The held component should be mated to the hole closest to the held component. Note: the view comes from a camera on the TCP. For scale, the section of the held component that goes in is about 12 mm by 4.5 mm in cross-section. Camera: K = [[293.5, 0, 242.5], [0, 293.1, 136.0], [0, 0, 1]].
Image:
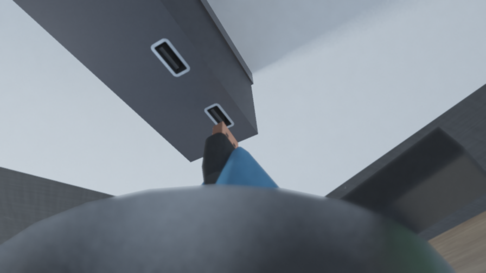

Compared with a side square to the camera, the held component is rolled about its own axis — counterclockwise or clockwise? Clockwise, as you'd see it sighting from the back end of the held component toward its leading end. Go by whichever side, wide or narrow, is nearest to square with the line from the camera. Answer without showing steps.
Counterclockwise
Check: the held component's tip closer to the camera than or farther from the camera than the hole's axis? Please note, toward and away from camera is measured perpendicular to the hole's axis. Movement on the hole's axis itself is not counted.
Closer
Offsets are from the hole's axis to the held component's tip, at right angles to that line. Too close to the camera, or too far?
Too close.
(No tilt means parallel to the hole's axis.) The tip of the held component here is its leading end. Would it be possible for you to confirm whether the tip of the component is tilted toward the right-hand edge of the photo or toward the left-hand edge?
It is tilted toward the right-hand edge.
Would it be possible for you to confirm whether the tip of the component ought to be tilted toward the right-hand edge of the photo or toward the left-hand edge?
It ought to be tilted toward the left-hand edge.
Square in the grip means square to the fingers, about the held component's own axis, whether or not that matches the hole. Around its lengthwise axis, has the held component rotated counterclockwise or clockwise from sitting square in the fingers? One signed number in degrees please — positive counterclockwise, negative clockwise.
-19
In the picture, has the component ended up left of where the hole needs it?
No
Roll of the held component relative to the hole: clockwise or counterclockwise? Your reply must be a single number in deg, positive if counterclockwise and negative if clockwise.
+1
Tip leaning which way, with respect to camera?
Away from the camera.
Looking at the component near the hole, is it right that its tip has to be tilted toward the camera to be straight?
Yes
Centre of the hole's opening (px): (219, 117)
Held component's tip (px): (225, 134)
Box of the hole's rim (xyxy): [206, 104, 232, 128]
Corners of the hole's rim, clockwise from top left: (206, 110), (216, 104), (232, 124), (222, 128)
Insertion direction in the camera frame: [-0.06, -0.71, 0.70]
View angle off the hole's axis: 42°
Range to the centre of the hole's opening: 12.6 cm
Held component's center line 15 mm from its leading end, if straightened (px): (226, 164)
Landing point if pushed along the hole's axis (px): (225, 114)
